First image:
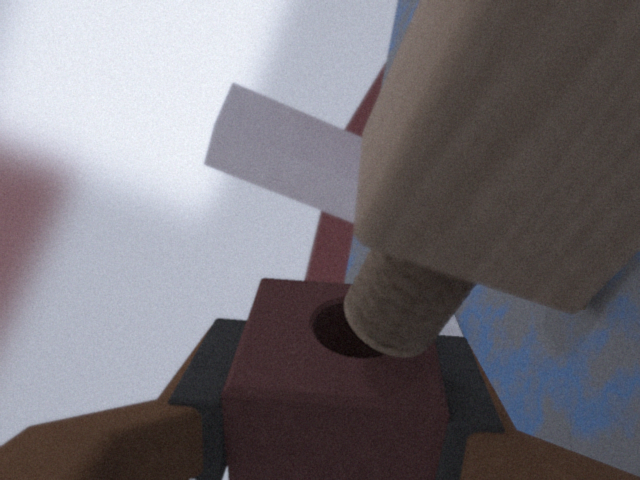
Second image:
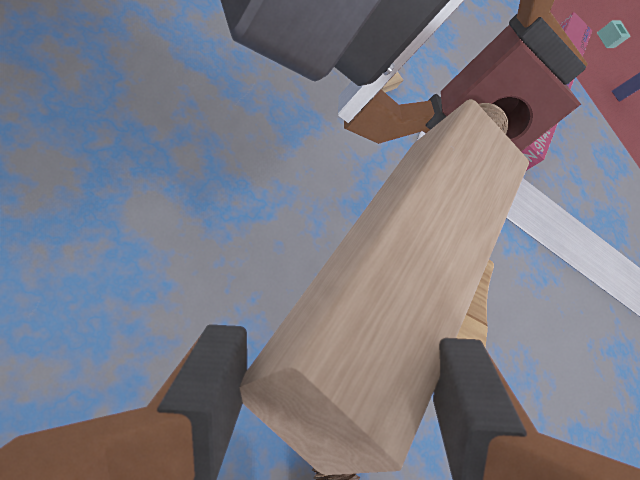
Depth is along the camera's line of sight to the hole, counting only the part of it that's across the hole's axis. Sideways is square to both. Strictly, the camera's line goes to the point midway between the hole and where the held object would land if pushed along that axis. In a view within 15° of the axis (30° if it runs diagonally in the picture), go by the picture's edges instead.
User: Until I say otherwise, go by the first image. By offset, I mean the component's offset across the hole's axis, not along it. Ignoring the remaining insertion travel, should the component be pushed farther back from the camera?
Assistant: Yes.
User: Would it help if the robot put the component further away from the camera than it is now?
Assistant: Yes
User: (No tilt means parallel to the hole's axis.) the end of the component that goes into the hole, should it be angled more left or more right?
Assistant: right
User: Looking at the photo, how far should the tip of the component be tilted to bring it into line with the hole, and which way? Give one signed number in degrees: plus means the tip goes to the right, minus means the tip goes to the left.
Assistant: 18°
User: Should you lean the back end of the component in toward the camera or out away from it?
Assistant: away
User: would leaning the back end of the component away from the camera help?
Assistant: yes
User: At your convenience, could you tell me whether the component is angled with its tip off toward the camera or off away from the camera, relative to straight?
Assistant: Away
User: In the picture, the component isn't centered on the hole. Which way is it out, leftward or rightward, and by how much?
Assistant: Rightward, 5 mm
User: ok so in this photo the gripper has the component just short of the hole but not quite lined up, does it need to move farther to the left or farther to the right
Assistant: farther to the left
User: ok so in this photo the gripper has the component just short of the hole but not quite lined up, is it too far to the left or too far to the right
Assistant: too far to the right
